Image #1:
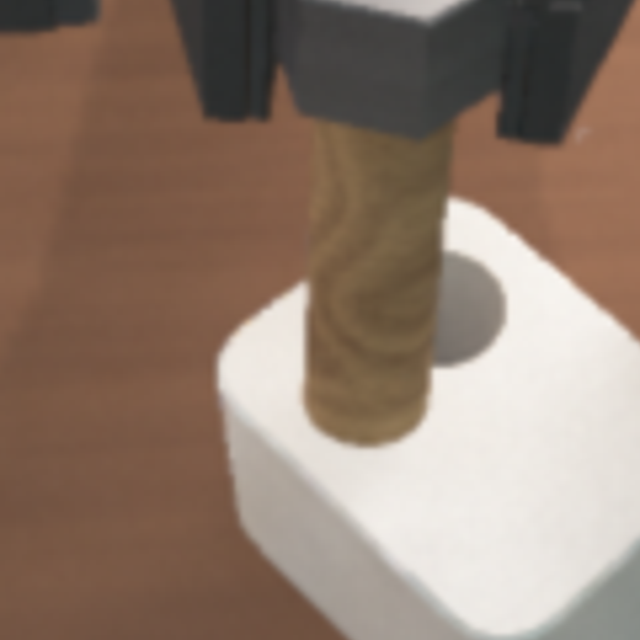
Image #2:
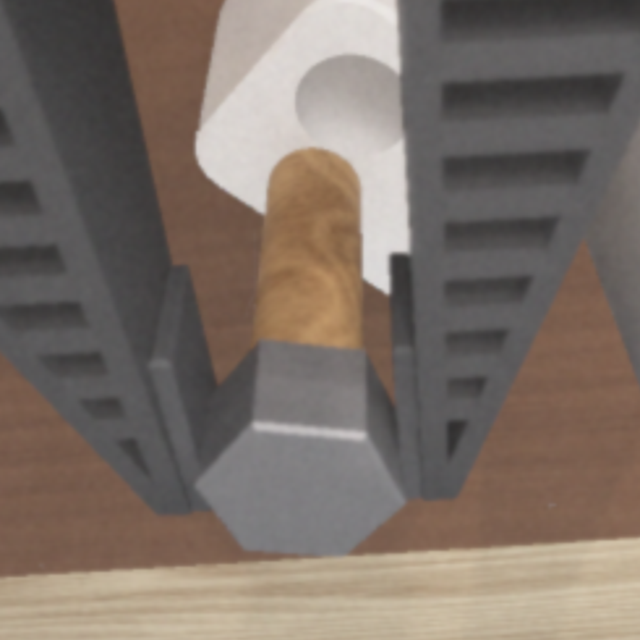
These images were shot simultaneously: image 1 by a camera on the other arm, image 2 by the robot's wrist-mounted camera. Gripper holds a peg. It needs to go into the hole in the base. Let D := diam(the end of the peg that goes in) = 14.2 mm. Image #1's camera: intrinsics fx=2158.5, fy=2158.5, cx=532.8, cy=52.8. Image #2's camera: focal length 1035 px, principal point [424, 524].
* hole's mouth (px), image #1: [435, 307]
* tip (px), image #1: [366, 398]
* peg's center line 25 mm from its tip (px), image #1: [376, 237]
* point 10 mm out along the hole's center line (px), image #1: [435, 257]
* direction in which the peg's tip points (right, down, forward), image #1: [-0.09, 0.77, 0.63]
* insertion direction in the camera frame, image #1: [-0.03, 0.65, 0.76]
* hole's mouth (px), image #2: [354, 107]
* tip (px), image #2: [314, 191]
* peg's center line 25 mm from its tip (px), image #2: [310, 291]
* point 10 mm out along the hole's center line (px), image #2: [350, 155]
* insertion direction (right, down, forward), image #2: [0.01, -0.86, 0.52]
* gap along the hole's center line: 1.5 mm
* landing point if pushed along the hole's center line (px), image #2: [315, 184]
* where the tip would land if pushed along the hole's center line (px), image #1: [366, 405]
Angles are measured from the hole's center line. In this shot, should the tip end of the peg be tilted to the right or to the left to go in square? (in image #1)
It should be tilted to the right.
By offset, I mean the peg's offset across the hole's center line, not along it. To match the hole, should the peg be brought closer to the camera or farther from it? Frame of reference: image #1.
Farther
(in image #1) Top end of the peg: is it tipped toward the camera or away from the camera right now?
away
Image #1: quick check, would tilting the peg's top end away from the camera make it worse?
yes
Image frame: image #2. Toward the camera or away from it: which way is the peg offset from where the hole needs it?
Away
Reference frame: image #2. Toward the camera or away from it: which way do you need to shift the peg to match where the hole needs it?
Toward
